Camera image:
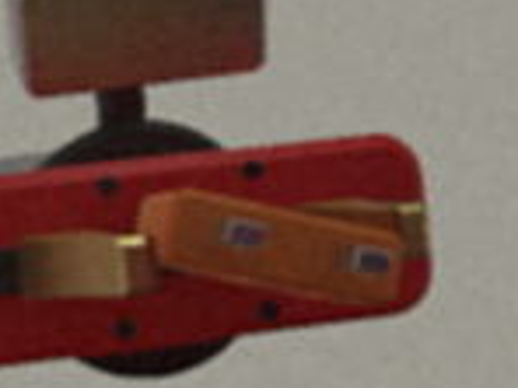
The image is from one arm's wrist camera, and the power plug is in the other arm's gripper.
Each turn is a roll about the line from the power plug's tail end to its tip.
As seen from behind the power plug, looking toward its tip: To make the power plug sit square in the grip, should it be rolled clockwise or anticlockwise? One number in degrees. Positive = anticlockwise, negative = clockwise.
-19
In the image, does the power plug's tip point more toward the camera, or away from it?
Toward
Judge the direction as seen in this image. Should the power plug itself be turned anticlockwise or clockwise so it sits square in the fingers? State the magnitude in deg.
19 deg anticlockwise
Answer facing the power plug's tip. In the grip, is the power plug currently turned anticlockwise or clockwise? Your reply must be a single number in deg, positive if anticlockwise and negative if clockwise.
-19
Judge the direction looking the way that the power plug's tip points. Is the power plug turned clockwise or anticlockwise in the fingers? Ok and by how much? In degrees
19 deg anticlockwise
